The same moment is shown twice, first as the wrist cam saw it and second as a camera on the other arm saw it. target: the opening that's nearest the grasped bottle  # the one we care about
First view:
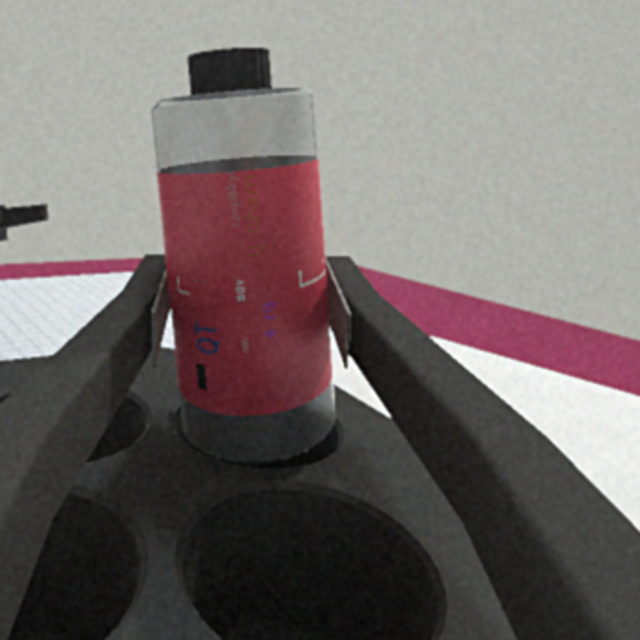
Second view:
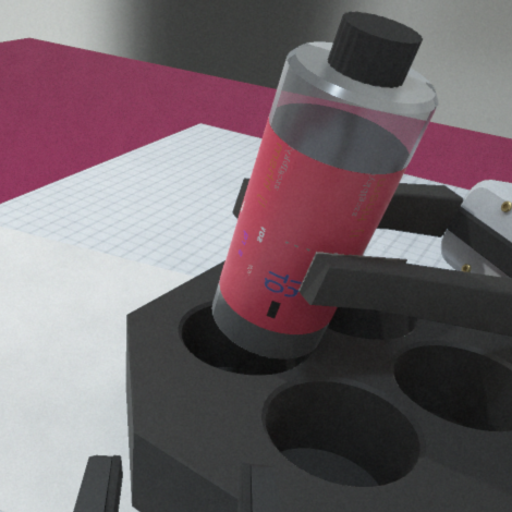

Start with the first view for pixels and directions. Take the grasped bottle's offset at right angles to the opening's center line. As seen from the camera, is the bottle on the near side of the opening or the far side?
near

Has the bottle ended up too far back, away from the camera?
No

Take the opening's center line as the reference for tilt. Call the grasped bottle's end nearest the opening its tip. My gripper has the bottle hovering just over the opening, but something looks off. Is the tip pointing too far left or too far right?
Too far right.

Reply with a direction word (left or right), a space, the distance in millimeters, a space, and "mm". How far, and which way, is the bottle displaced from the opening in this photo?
right 1 mm

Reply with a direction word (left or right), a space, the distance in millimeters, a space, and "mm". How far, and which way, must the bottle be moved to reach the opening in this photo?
left 1 mm

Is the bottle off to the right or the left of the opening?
It's off to the right.

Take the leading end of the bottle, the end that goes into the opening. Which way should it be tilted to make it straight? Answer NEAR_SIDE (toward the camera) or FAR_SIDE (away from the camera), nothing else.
NEAR_SIDE

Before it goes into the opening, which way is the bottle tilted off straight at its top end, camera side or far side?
Camera side

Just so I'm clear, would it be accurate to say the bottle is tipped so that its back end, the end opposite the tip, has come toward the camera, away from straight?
Yes
